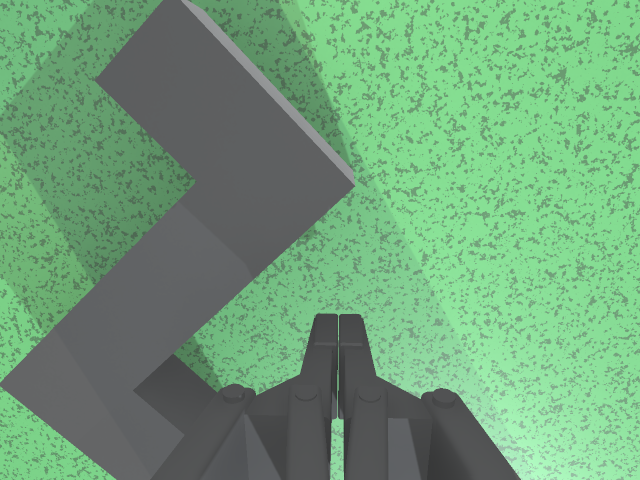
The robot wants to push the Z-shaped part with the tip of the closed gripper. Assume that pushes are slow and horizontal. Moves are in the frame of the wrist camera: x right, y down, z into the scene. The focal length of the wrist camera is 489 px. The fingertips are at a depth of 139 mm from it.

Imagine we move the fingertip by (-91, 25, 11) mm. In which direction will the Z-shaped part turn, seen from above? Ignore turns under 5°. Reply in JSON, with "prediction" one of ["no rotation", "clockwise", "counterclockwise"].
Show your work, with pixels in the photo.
The push goes from (338, 349) to (39, 421).
In the photo, it goes mostly left.
The center of mass is at (178, 275). Projected to the push's height, it's at (169, 285).
The push's line passes below the center of mass.
Pushing left, below the center of mass, turns it clockwise.
Answer: {"prediction": "clockwise"}
